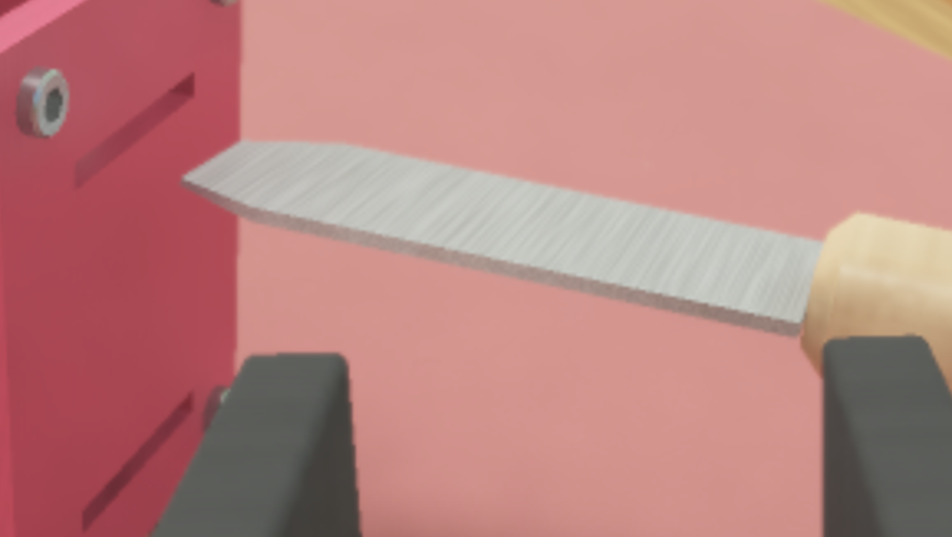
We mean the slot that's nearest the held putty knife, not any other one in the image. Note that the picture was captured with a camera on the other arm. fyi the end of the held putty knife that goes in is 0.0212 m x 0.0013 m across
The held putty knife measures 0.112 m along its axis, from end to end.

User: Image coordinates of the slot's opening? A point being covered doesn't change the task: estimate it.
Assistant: (137, 128)

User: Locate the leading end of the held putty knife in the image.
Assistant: (211, 162)

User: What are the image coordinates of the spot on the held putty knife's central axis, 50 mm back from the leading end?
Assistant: (782, 281)

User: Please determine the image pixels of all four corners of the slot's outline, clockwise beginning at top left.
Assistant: (73, 163), (193, 71), (193, 96), (74, 191)

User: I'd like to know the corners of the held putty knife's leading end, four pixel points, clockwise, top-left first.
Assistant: (180, 177), (241, 140), (240, 147), (180, 185)

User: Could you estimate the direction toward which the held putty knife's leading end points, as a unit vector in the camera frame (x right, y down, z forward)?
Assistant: [-0.97, -0.20, 0.15]

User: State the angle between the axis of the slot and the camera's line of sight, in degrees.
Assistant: 66°

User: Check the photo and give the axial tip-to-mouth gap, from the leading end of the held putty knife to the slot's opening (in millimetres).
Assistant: 6.8 mm

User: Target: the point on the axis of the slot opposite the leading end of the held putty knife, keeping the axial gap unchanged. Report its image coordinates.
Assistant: (210, 143)

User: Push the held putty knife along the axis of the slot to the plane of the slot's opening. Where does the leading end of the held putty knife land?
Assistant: (139, 147)

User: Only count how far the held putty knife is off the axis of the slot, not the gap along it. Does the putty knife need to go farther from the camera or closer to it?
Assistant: Closer to the camera, by 1.1 mm.

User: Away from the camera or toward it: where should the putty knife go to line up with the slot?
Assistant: Toward it

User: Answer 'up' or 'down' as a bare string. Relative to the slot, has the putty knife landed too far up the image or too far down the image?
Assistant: down

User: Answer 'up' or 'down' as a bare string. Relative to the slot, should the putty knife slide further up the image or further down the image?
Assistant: up

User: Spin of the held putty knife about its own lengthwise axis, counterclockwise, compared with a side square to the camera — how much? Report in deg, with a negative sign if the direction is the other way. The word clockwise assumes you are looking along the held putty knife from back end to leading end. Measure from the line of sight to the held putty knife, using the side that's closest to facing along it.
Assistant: +19

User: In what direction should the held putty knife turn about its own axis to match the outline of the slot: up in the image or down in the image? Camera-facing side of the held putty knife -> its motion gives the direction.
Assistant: down

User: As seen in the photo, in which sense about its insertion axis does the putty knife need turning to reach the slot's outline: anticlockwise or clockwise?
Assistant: anticlockwise
